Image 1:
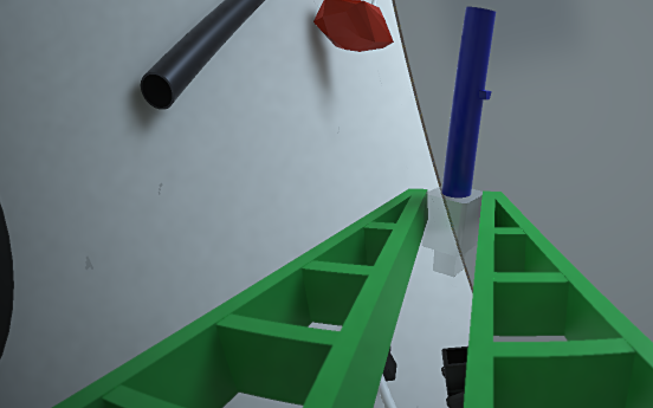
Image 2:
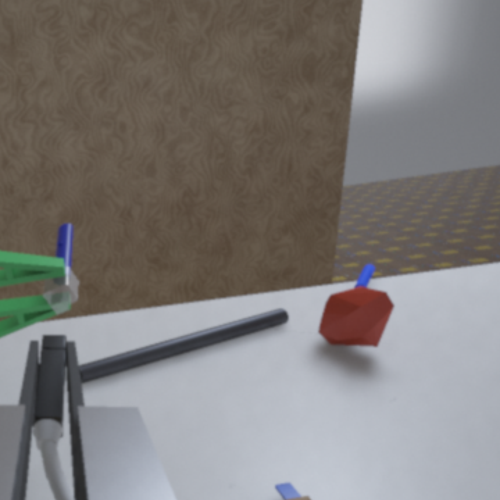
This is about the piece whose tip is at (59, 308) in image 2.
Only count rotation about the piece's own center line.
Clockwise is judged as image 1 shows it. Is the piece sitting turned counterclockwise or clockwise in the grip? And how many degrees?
Clockwise, 21°
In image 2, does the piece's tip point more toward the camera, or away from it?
Toward
